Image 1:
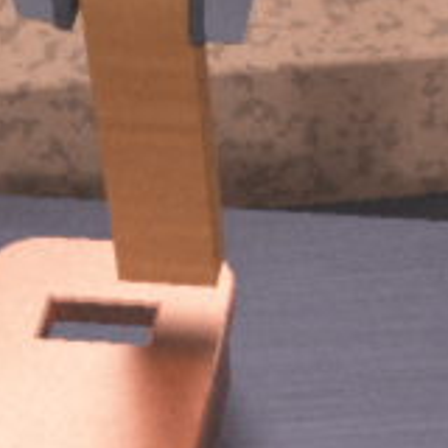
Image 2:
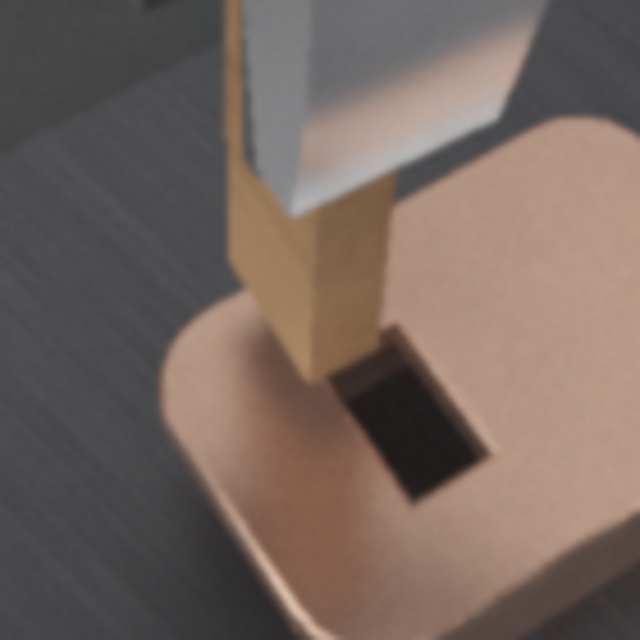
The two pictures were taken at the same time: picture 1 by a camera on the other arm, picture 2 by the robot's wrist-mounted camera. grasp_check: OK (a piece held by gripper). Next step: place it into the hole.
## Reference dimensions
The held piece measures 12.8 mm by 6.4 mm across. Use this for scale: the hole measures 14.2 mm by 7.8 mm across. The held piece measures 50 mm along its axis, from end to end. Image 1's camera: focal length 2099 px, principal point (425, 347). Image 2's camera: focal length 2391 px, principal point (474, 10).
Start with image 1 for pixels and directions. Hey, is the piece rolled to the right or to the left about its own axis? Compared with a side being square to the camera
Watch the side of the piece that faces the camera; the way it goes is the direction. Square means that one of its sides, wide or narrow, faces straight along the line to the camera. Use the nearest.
left
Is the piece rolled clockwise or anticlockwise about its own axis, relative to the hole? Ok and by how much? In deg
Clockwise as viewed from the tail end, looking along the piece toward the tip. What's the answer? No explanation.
clockwise, 2 degrees
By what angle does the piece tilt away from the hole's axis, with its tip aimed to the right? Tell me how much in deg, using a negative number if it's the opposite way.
1
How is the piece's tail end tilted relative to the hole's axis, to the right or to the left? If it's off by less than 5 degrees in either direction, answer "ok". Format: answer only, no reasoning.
ok
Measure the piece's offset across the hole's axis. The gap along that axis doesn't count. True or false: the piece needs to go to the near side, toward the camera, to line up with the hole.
True
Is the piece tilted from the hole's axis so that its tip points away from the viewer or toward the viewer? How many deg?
away, 1 degree
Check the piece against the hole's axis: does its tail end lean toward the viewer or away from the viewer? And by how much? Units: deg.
toward, 1 degree
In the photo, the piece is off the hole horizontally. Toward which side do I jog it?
The left side
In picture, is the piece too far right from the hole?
Yes
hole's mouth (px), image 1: (98, 319)
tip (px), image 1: (172, 268)
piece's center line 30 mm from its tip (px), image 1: (150, 77)
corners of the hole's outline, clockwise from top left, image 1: (50, 297), (157, 303), (146, 343), (37, 336)
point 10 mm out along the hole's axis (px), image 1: (91, 260)
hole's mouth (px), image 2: (404, 407)
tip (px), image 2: (303, 303)
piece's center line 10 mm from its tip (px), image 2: (305, 242)
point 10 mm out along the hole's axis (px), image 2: (408, 351)
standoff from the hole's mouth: 6.4 mm
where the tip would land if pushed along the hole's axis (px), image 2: (303, 340)
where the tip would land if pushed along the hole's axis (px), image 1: (175, 306)
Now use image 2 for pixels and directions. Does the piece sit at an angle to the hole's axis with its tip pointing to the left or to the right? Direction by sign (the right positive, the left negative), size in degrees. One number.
-1
